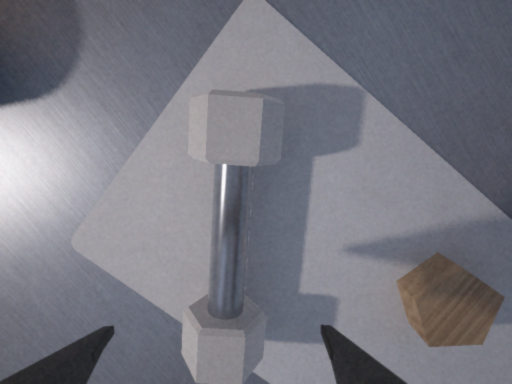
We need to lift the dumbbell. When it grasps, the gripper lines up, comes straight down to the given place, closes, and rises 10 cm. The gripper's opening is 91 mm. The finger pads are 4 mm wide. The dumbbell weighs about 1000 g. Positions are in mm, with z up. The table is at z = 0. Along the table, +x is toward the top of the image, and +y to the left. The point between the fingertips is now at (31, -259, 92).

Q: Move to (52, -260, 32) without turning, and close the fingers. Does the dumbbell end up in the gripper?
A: No

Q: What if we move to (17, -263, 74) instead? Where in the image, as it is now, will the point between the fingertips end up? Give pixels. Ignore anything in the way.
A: (230, 332)

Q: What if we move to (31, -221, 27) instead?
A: (169, 267)

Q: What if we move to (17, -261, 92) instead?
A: (223, 356)

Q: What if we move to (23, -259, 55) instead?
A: (225, 300)

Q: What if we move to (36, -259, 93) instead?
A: (217, 320)

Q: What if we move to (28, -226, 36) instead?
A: (174, 276)
